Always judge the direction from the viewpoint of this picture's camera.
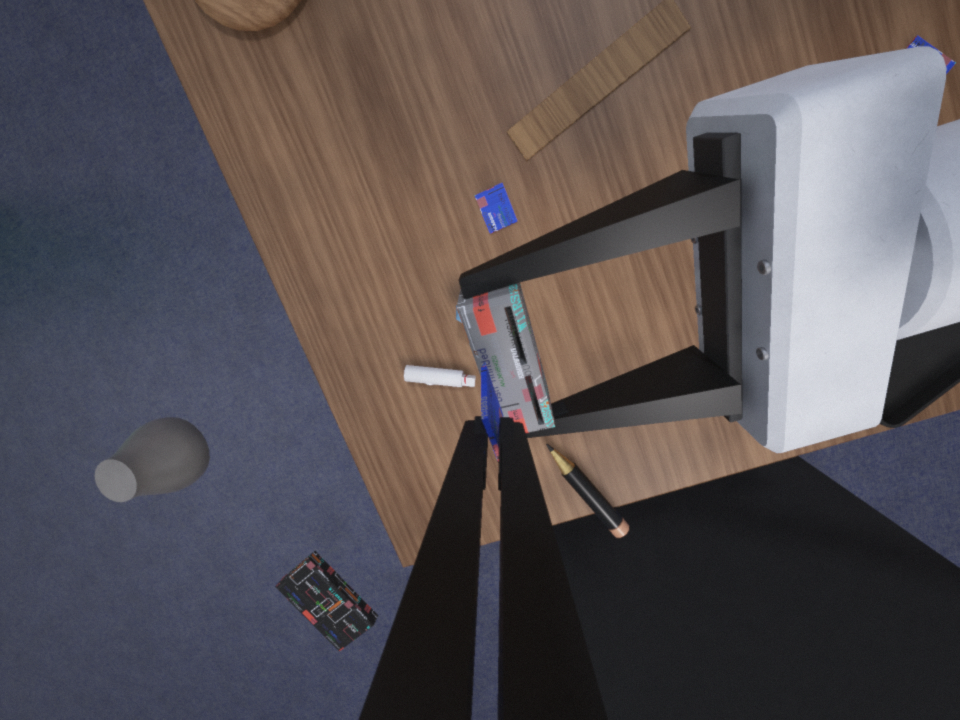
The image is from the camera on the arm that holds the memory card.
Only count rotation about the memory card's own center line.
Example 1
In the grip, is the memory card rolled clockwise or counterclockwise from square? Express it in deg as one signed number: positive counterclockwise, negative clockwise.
17
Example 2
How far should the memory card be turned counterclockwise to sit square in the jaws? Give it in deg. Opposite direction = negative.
-17
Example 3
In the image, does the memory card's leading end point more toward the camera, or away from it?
Away
